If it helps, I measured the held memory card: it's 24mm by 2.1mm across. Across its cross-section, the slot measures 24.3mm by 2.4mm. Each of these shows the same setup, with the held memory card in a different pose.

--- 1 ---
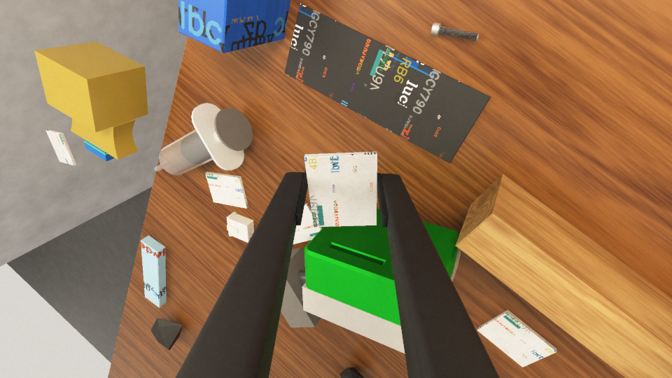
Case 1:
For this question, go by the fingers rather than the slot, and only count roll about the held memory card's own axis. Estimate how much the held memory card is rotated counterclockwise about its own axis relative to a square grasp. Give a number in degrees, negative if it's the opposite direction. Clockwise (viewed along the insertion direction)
0
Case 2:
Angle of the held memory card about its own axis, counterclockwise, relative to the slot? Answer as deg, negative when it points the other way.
26
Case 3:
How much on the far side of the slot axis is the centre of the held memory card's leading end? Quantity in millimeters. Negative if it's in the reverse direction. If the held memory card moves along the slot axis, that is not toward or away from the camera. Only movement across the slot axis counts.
-4.7
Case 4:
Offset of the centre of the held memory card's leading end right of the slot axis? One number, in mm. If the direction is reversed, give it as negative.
-4.8
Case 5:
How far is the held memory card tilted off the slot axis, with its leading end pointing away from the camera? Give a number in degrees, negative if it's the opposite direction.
8
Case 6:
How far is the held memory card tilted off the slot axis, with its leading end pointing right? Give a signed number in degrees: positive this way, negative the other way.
3
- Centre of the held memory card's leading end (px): (344, 224)
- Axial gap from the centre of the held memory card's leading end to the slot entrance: 17.9 mm

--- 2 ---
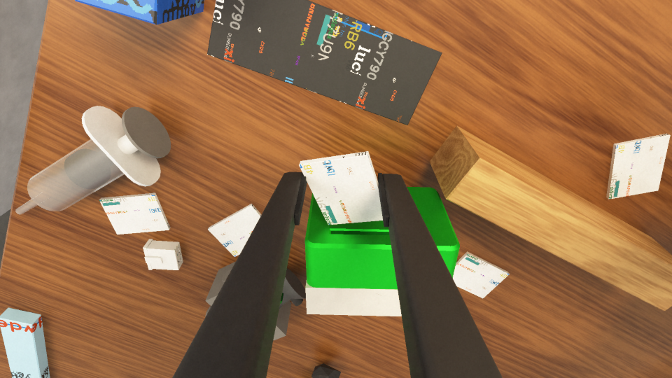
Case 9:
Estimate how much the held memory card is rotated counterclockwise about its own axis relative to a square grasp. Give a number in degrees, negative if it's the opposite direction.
-8
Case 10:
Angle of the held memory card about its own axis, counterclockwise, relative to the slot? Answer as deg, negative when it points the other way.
-10
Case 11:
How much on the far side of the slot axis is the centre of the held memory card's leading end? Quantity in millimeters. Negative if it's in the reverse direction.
1.3
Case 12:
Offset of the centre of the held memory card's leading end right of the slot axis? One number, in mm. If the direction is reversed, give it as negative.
-1.8
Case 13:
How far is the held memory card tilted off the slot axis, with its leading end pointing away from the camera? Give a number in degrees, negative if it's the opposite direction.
14
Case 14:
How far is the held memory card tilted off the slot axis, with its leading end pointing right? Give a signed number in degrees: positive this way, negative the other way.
17
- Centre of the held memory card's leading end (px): (357, 220)
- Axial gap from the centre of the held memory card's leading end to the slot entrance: 4.3 mm

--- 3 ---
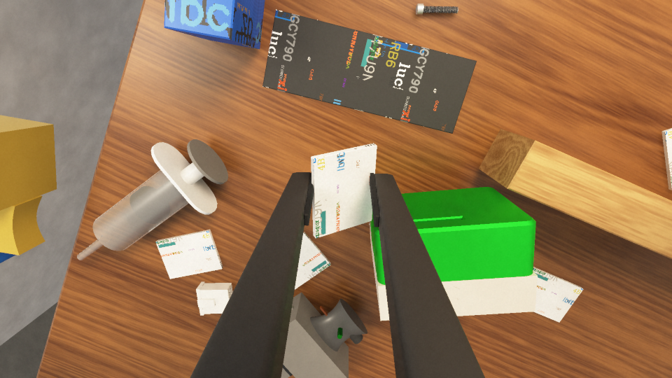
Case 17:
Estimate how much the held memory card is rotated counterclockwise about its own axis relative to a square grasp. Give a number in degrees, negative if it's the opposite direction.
29
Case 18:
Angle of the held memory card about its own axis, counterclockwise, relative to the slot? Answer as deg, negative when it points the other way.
29
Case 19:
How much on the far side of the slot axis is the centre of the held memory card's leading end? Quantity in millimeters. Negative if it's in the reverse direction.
-5.9
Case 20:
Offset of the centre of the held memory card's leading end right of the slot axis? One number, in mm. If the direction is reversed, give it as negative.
-32.8
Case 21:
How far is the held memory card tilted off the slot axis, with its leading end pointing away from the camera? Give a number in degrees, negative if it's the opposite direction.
13
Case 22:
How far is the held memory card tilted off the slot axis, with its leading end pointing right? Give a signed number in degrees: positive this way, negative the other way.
-7
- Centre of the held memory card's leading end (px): (343, 228)
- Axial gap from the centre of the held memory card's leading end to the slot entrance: 0.8 mm

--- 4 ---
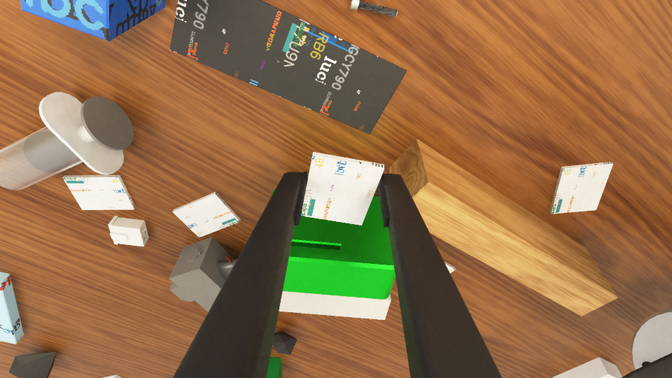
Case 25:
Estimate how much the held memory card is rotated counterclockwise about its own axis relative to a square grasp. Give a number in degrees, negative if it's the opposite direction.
-2
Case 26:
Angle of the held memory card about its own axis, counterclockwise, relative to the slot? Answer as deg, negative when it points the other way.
0
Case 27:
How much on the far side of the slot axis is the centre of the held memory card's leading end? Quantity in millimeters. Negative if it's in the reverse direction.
0.0
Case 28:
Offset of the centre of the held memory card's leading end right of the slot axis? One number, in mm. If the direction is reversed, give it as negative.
7.1
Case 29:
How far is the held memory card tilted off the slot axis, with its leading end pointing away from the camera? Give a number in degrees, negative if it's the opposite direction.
9
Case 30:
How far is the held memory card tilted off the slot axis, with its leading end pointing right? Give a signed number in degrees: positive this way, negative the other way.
-6
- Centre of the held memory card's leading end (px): (331, 218)
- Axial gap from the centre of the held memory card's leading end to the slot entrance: 15.6 mm

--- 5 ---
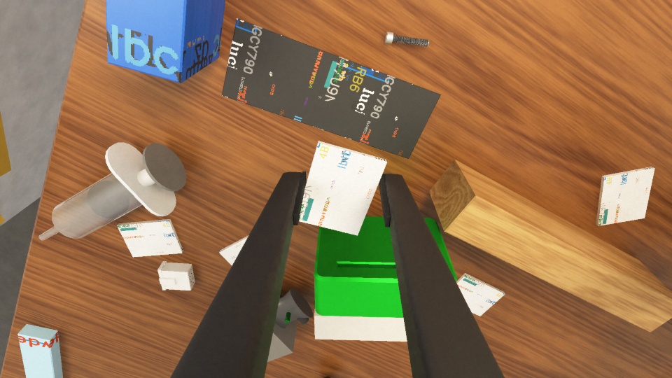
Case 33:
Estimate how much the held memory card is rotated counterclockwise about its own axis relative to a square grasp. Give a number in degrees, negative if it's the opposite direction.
1
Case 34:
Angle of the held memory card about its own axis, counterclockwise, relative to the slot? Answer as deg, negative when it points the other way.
1
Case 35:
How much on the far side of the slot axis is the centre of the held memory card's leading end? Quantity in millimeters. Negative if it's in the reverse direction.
-6.3
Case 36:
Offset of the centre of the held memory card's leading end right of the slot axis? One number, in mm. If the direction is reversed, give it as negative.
-16.2
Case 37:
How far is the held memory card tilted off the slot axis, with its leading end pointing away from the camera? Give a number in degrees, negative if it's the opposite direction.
-2
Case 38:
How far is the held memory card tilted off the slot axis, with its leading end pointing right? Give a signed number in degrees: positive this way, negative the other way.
-16
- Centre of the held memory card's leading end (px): (326, 226)
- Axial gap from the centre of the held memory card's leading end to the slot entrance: 23.7 mm
